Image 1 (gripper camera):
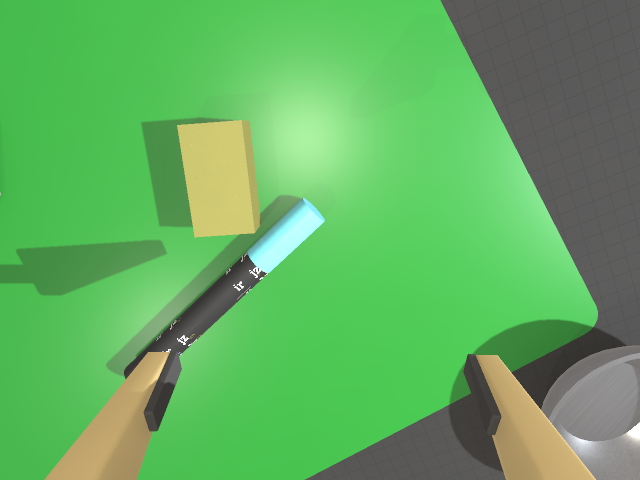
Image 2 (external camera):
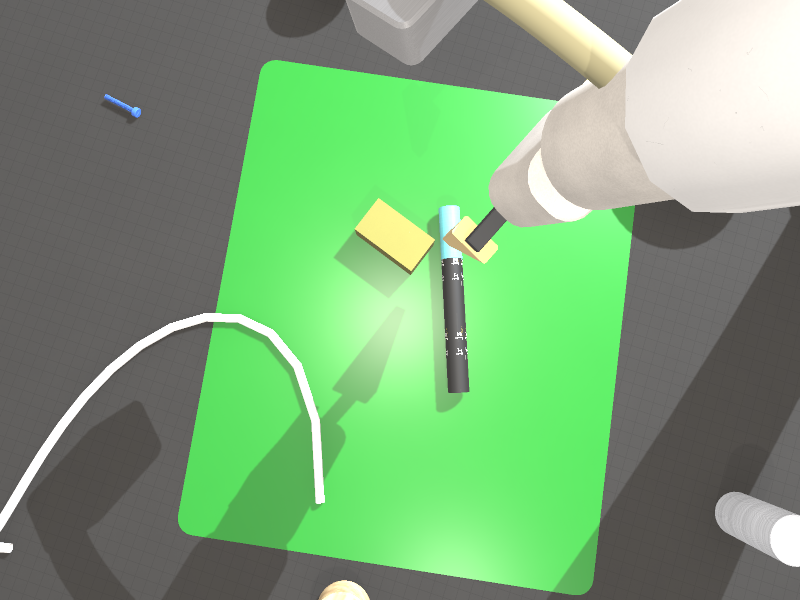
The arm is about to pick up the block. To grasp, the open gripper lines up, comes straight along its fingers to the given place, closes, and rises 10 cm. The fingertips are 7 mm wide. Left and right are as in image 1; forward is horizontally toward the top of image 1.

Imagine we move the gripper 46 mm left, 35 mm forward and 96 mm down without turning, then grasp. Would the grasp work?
Yes.
